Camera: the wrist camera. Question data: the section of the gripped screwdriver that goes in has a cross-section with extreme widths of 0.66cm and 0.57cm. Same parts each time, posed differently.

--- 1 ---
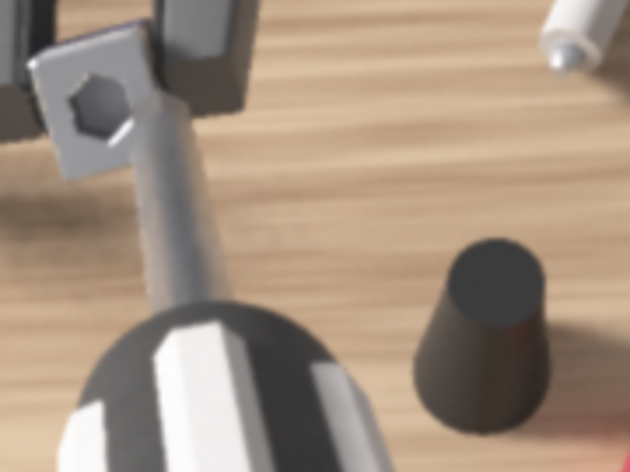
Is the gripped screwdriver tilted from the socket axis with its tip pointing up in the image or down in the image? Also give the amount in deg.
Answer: Up, 7 degrees
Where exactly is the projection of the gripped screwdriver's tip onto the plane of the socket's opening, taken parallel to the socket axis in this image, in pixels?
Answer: x=171, y=96

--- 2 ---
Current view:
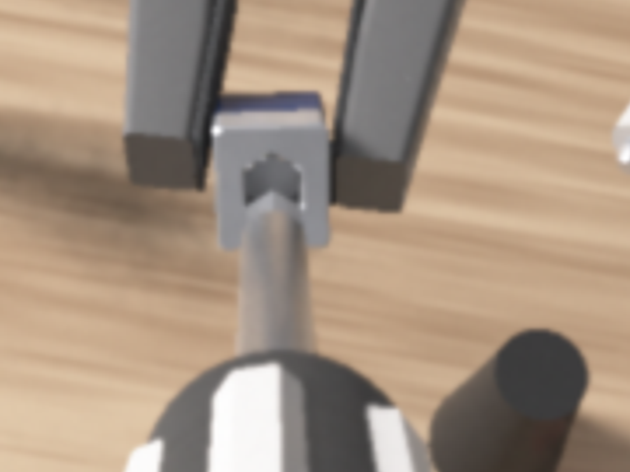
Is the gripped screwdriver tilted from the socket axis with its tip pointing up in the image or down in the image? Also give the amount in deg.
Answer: 0 degrees
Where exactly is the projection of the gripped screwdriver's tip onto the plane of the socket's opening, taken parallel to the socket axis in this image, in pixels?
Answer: x=272, y=189

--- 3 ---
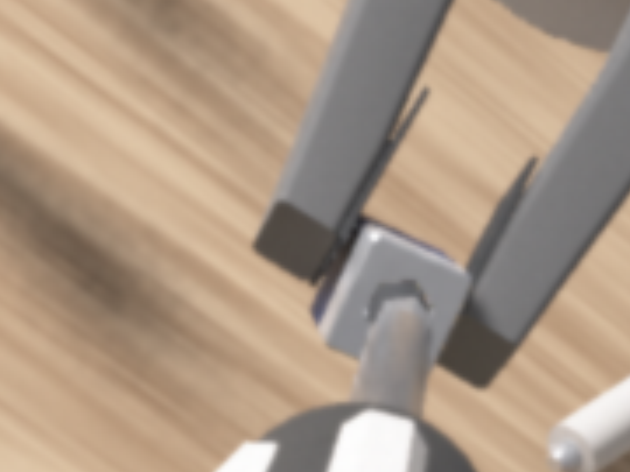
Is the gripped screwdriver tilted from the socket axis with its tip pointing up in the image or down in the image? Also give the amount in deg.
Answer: Up, 1 degree
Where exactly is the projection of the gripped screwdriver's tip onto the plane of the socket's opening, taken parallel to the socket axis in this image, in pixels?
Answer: x=388, y=305

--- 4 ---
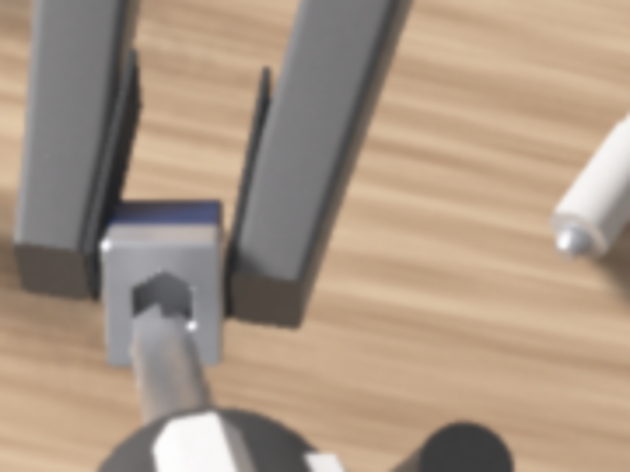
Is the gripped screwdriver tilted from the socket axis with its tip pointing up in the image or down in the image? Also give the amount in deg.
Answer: Down, 5 degrees
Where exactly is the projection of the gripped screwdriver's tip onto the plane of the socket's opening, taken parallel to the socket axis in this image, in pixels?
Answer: x=162, y=318

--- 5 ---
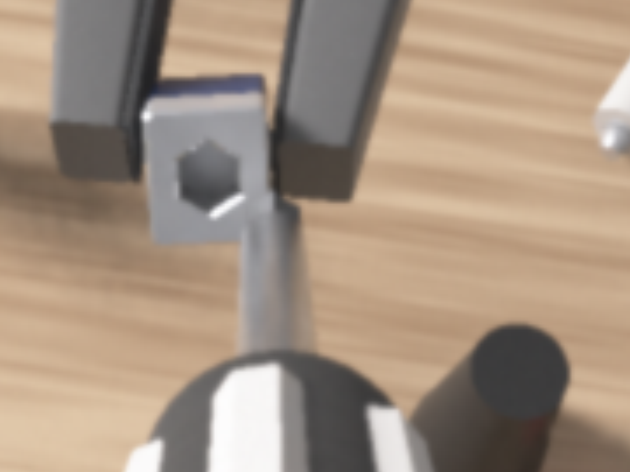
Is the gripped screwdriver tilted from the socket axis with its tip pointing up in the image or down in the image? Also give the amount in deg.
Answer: 0 degrees
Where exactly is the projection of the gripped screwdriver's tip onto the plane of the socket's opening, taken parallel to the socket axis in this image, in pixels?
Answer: x=273, y=217

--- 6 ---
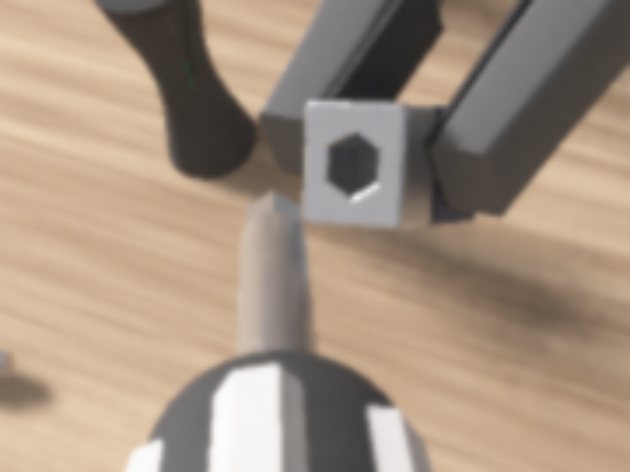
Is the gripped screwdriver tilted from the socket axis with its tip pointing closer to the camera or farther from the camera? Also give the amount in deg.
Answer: Farther, 27 degrees
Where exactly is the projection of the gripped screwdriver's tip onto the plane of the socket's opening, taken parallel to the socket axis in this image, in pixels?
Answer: x=382, y=212

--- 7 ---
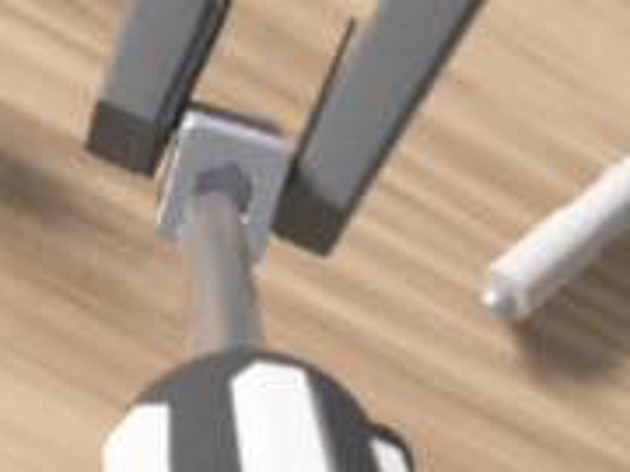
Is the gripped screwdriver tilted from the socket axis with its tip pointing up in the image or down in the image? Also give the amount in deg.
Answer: Up, 3 degrees
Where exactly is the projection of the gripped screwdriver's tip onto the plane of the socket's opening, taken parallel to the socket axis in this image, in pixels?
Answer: x=206, y=182

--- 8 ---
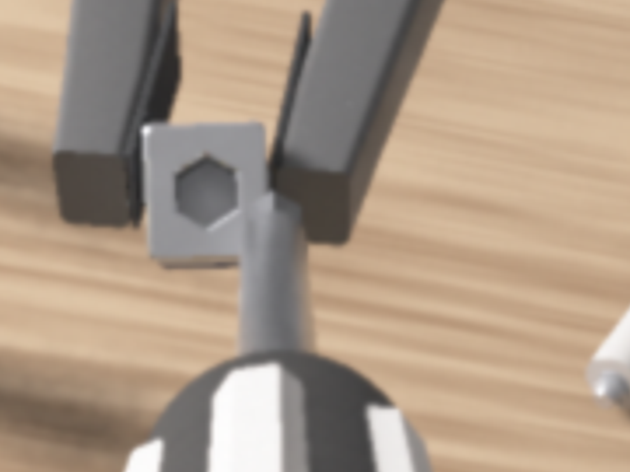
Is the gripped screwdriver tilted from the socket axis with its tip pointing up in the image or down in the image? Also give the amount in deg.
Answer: Up, 16 degrees
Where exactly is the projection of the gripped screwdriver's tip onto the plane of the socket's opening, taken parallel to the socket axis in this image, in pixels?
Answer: x=273, y=224
